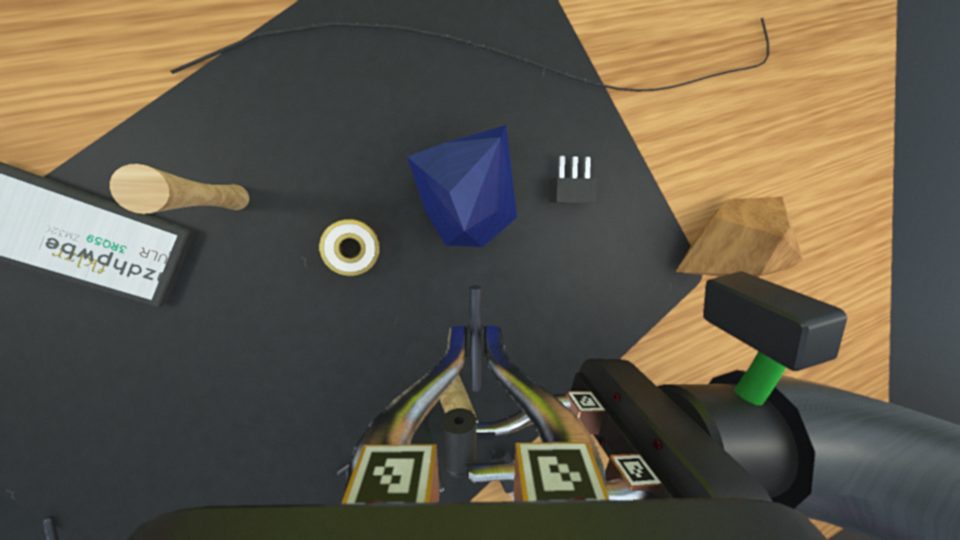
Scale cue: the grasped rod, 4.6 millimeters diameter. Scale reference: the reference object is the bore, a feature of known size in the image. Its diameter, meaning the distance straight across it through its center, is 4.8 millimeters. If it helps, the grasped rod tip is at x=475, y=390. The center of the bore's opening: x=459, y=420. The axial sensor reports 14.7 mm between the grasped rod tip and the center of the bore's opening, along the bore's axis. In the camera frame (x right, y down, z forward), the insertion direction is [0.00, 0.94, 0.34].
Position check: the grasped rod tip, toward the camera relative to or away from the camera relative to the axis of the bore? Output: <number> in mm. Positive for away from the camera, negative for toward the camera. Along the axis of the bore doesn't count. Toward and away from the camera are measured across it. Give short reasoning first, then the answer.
Tip at x=475, y=390, bore at x=459, y=420
Gap along the axis ≈ 14.7 mm
Pushed straight in, it lands at x=475, y=417
Its miss has a component of 2.6 px away from the camera
Scale that way ≈ 1.63 px/mm
Offset = 2.6 / 1.63 = 1.6 mm
Answer: 1.6

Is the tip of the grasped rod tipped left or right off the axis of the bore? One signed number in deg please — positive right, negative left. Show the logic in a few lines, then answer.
Tip at x=475, y=390
30 mm back along its center line: x=475, y=331
If it were straight, that would be at x=475, y=331
The difference has a component of 0.0 px right
At about 2.42 px/mm, that's 0.0 / 2.42 = 0.0 mm
Its rear end leans asin(0.0 / 30) = 0° that way
Answer: 0
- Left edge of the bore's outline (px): x=453, y=420
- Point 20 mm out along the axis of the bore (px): x=458, y=383
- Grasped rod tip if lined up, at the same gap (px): x=458, y=393
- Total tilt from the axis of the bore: 0°
